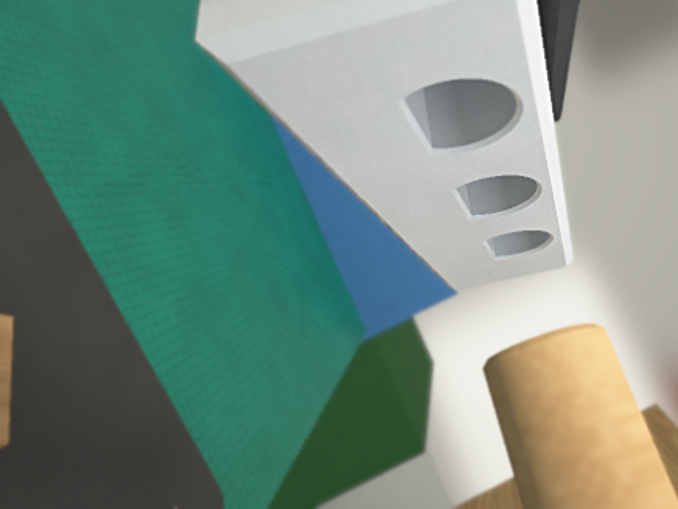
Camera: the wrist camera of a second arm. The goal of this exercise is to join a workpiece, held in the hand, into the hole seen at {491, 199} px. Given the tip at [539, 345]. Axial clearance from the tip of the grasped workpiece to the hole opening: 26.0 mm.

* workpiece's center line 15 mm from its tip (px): [593, 497]

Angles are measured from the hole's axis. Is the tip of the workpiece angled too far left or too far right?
Too far left

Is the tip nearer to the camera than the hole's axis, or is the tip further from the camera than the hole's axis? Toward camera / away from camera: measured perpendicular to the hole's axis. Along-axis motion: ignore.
nearer

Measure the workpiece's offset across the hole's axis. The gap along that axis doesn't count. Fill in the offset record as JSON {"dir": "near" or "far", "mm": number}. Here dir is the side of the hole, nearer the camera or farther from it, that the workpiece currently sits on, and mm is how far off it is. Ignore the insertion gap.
{"dir": "near", "mm": 16.6}
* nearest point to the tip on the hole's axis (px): [525, 366]

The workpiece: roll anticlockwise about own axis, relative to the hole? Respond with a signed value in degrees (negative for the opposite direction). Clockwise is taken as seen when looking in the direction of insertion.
23

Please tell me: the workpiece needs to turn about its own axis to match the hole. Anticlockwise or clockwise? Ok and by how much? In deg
clockwise, 23°

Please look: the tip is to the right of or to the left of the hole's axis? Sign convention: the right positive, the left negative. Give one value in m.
0.0023

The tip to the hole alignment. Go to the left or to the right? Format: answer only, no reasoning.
left
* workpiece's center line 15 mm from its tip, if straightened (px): [573, 502]
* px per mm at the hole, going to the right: 6.0

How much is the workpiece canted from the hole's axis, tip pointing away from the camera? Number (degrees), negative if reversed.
1
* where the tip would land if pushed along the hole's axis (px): [496, 150]
